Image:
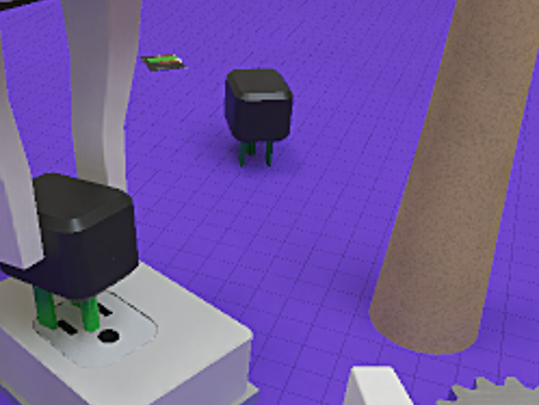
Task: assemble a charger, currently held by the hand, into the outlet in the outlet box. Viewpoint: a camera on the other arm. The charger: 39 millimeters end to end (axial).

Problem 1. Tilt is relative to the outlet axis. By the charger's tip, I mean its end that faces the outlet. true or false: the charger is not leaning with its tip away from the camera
true

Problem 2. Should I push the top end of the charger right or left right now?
Right

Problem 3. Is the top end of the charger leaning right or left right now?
Left

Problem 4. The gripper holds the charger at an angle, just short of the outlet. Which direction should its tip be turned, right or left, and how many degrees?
Left, 4 degrees

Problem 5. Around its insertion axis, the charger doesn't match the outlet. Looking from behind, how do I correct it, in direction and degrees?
Clockwise by 8°

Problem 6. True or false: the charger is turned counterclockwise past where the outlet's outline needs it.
True

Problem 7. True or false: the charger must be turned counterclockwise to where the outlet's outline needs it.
False

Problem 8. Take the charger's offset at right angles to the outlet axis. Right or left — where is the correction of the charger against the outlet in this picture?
Right
